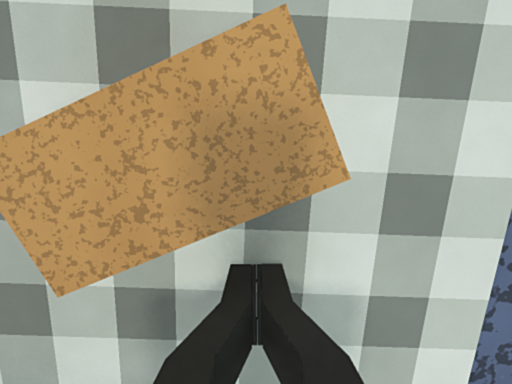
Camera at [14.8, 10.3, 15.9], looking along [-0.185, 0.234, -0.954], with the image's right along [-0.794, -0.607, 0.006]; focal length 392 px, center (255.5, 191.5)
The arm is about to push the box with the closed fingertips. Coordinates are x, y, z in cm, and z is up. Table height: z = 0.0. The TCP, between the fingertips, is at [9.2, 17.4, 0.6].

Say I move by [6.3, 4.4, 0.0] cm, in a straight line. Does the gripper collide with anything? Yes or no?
No
